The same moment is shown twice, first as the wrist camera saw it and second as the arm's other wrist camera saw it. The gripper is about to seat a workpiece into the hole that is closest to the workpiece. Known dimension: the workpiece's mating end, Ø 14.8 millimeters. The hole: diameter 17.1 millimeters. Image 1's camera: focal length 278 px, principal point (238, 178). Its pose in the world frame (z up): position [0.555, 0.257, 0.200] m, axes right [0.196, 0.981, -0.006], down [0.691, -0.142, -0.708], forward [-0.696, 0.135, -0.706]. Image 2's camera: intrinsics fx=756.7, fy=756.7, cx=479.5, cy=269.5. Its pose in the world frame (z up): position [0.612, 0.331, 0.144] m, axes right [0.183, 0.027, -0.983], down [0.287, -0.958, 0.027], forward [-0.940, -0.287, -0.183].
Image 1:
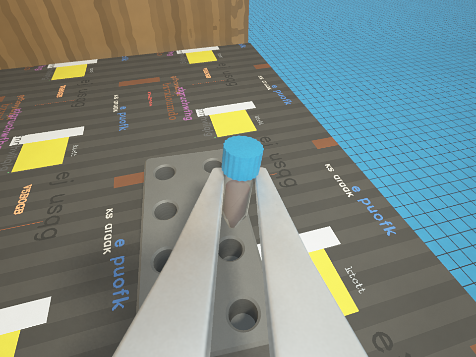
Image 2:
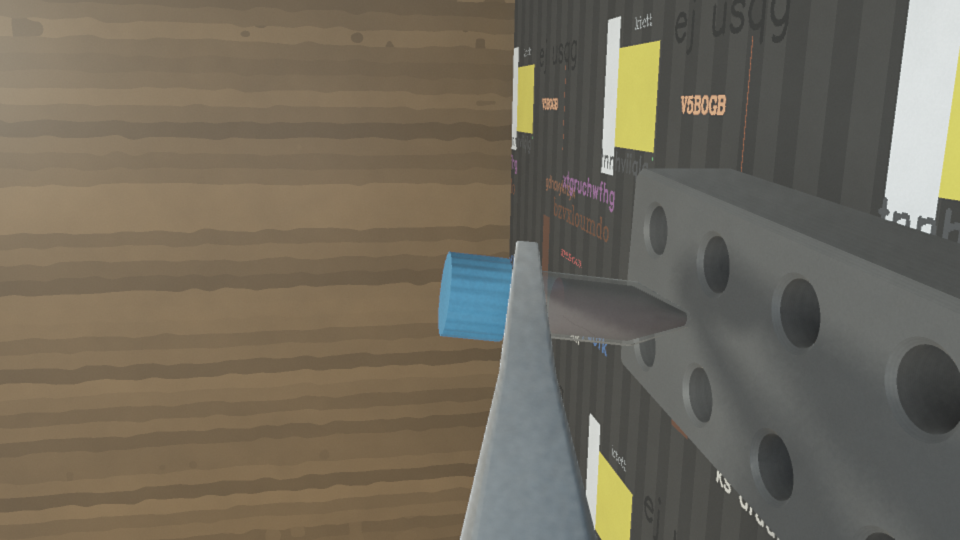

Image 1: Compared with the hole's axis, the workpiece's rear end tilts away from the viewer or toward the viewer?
away

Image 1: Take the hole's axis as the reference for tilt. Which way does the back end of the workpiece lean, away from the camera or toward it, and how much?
Away from the camera, 4 degrees.

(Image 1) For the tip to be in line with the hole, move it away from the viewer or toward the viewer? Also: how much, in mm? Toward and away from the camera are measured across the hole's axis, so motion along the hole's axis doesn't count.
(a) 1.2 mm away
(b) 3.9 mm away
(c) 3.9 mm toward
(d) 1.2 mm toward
b

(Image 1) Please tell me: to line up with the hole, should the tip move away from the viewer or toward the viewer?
away

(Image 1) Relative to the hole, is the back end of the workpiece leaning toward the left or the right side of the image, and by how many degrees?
Toward the right side, 7 degrees
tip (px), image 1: (232, 226)
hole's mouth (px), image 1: (230, 248)
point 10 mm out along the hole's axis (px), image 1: (229, 240)
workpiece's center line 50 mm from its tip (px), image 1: (241, 157)
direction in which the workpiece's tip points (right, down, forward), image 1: [-0.11, 0.76, 0.64]
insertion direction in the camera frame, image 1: [0.01, 0.71, 0.71]
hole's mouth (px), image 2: (794, 313)
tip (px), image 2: (687, 319)
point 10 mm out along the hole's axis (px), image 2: (756, 315)
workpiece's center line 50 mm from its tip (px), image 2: (473, 296)
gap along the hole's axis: 30.0 mm
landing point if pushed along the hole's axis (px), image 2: (805, 314)
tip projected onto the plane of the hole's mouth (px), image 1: (233, 253)
